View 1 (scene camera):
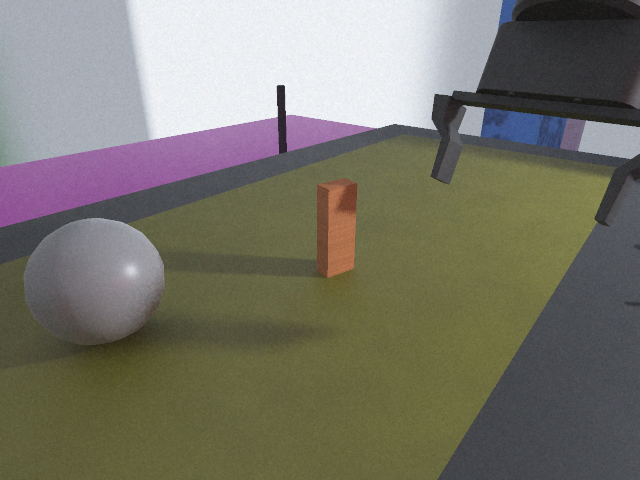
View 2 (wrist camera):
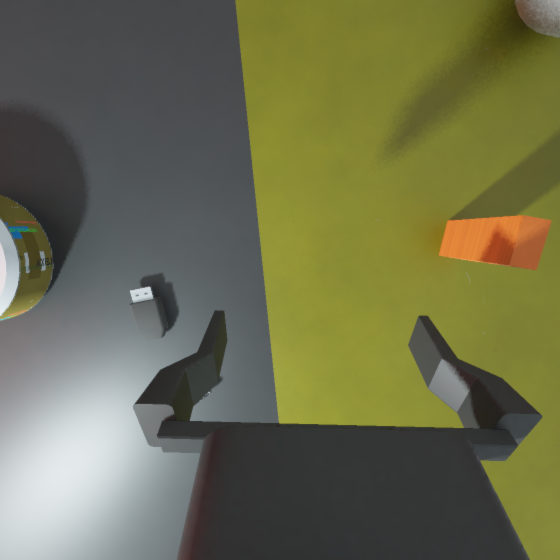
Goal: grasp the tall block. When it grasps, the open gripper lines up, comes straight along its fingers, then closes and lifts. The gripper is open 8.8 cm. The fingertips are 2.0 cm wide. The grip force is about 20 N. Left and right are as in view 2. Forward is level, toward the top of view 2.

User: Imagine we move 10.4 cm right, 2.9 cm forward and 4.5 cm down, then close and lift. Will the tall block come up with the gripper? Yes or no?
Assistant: Yes

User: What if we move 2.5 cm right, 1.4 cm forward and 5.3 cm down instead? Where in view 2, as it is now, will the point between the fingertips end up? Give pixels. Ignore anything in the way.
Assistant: (348, 282)

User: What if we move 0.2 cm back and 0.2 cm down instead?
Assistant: (318, 330)
